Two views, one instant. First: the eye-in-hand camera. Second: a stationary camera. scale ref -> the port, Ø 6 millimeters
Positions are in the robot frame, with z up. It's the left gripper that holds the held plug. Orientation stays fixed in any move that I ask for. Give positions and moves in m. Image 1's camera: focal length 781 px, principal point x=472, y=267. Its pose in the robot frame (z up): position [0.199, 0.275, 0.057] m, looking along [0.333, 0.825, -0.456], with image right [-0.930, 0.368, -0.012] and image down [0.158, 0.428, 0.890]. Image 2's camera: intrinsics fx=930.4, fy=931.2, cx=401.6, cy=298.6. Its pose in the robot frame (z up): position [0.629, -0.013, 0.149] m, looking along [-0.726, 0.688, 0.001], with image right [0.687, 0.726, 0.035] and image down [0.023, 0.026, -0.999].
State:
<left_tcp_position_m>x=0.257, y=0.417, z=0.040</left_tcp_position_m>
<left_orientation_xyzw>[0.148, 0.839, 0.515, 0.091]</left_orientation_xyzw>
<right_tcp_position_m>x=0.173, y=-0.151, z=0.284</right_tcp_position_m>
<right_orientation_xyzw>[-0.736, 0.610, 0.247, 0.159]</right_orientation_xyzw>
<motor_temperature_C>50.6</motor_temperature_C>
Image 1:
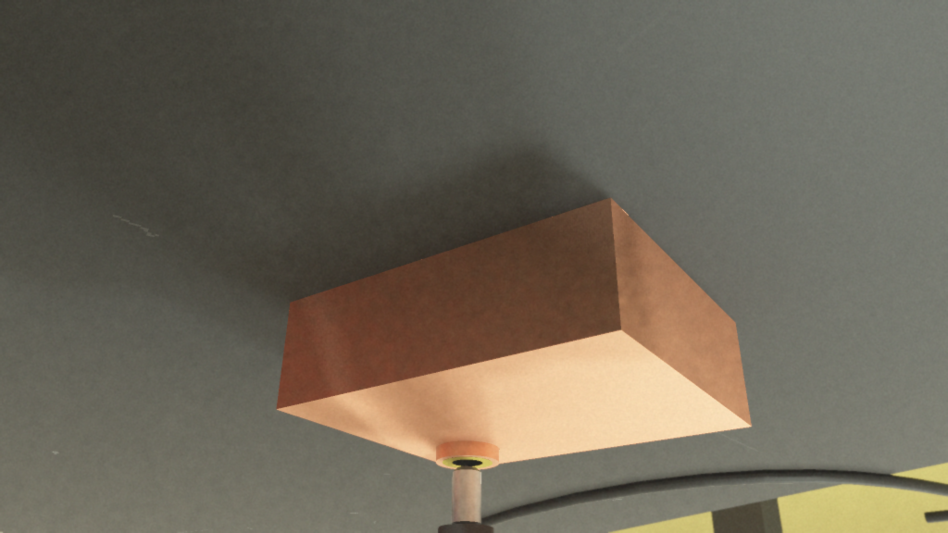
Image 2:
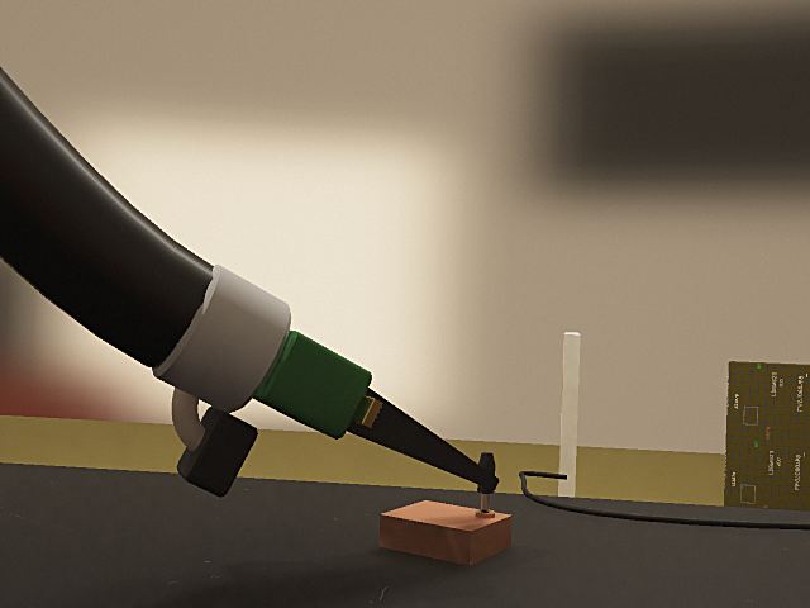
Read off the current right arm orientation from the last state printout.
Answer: [-0.736, 0.610, 0.247, 0.159]
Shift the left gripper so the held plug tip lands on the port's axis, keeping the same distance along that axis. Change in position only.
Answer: x=0.000, y=0.000, z=0.000
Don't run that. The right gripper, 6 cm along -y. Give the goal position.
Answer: x=0.173, y=-0.211, z=0.284
